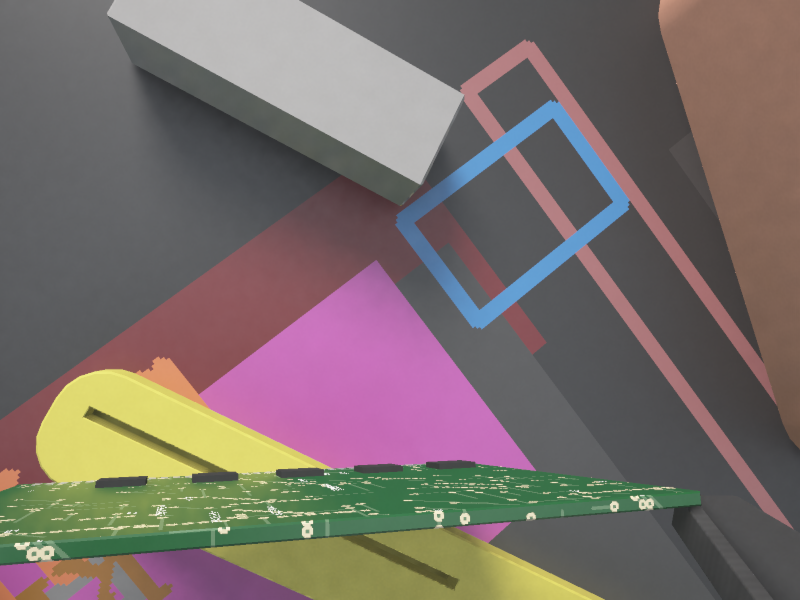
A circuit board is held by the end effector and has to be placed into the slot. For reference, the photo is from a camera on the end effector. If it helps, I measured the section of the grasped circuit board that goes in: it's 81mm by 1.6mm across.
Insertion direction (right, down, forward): [-0.19, 0.06, 0.98]
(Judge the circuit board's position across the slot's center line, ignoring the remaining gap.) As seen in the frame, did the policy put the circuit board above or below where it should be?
Above
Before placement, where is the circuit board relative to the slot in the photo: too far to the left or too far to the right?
It's too far to the left.
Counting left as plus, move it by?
-3.2 mm
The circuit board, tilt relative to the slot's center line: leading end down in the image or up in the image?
Down
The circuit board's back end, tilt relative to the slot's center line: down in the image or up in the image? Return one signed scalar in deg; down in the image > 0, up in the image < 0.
-7
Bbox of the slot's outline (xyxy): [89, 409, 453, 587]
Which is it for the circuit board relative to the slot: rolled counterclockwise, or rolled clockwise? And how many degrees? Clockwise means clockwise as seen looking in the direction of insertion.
Counterclockwise, 27 degrees
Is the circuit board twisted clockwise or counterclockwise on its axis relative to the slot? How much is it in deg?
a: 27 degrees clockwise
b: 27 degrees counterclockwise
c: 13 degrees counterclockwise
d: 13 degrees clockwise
b
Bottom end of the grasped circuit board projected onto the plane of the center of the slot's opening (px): (264,468)
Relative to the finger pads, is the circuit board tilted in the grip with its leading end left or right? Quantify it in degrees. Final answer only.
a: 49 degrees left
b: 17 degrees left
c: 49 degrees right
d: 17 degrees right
b
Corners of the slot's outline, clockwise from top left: (95,409), (453,577), (449,587), (89,420)
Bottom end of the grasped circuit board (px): (263,476)
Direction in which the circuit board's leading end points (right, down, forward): [-0.32, 0.18, 0.93]
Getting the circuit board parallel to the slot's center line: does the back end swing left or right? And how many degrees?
Left, 7 degrees
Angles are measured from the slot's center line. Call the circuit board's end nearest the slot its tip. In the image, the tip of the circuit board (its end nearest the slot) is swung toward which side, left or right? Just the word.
left
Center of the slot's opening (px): (280,502)
